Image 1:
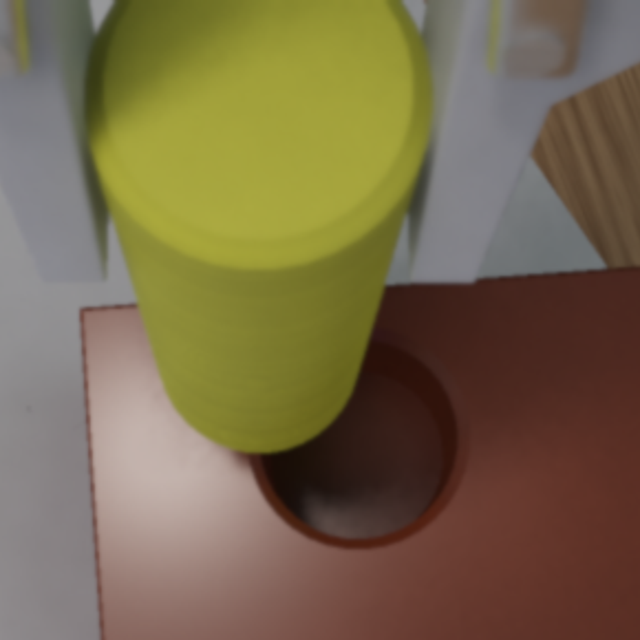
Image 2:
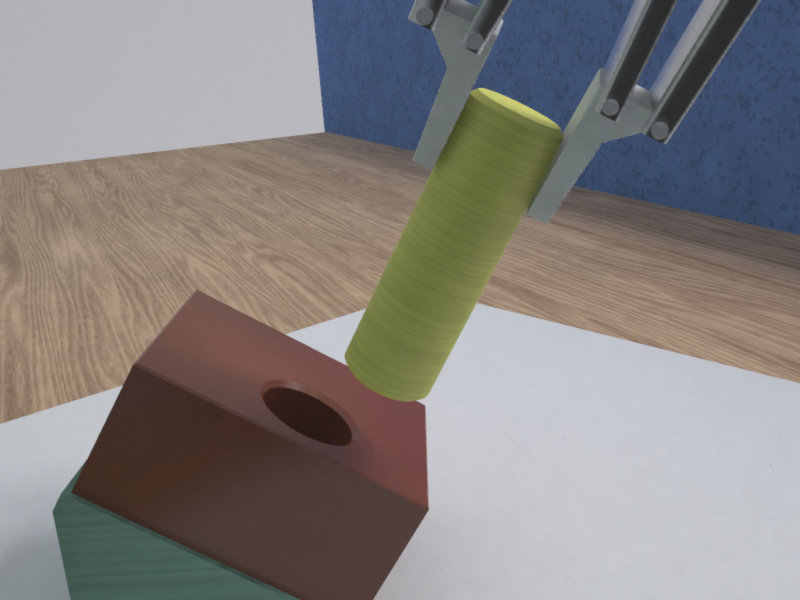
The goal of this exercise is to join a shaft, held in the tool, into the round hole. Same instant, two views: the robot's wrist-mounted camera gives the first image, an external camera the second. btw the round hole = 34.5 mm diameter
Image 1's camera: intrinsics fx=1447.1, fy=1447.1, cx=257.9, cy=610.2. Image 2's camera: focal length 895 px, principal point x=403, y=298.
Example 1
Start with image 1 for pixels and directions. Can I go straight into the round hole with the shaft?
No. Swing the shaft's back end 4° to the left and 5° toward the bottom of the picture, pivoting on its tip. Move the shaft 15.5 mm to the right and 10.2 mm toward the bottom of the picture. Then slide it straight in.
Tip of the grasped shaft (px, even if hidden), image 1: x=258, y=355
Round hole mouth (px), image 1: x=358, y=438
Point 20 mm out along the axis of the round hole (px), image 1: x=359, y=426
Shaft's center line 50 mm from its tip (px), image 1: x=258, y=255
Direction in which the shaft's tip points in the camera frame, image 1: [0.00, 0.06, 1.00]
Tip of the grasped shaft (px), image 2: x=385, y=376
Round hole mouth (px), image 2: x=310, y=411
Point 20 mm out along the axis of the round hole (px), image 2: x=337, y=364
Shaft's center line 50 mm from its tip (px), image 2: x=450, y=246
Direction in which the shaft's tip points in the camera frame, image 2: [-0.41, 0.84, 0.35]
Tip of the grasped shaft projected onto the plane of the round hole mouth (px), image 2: x=346, y=444
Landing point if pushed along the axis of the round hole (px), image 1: x=268, y=379
